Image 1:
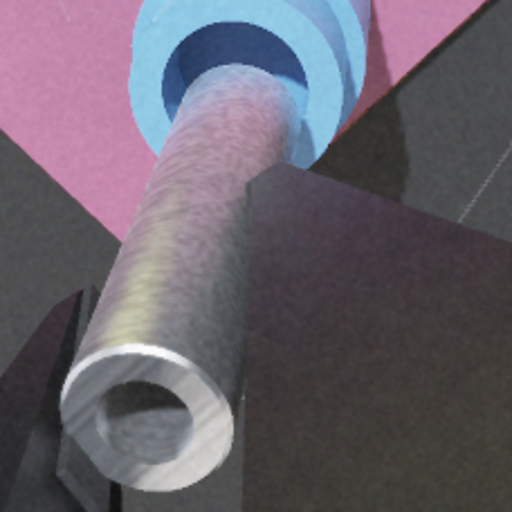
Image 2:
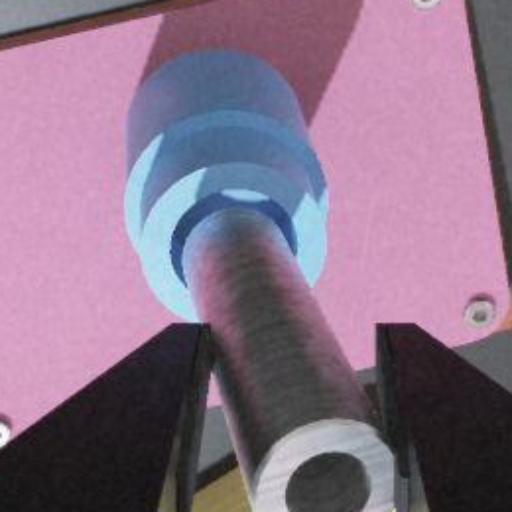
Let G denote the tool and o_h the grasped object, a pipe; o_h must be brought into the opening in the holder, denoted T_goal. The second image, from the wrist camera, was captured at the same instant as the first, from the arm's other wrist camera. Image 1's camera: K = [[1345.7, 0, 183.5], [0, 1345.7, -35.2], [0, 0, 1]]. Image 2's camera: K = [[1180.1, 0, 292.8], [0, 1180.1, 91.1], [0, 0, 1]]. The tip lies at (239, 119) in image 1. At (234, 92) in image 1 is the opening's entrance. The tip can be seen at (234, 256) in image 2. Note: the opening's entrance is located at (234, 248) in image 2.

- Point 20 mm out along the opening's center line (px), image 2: (249, 338)
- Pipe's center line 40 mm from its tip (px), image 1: (160, 371)
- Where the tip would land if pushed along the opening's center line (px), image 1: (245, 102)
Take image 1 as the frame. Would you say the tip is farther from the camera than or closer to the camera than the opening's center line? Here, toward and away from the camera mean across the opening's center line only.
Farther
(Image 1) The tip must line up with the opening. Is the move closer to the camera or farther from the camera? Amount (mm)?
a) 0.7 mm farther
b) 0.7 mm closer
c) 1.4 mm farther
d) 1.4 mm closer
b
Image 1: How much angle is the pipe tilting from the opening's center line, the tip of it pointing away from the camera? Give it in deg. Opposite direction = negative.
-6.3
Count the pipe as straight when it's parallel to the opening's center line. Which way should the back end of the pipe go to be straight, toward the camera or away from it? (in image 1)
Toward the camera, by 6.3°.
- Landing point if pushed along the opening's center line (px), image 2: (231, 236)
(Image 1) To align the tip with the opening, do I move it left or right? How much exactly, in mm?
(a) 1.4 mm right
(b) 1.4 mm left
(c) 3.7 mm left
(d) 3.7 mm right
b
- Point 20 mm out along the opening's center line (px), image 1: (207, 166)
